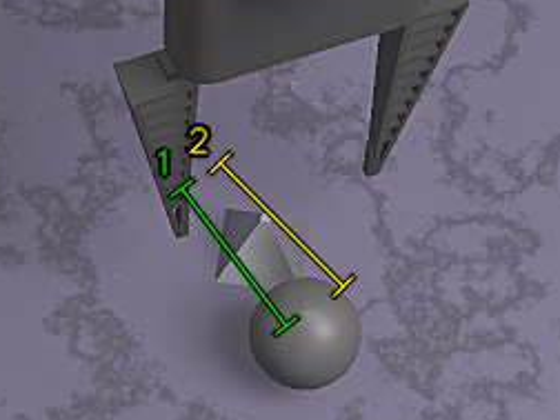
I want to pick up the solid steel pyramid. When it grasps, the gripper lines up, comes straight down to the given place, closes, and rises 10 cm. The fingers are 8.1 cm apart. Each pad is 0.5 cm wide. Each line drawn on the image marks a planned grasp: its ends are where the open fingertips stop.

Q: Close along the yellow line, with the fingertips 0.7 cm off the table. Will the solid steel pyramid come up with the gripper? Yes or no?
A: No
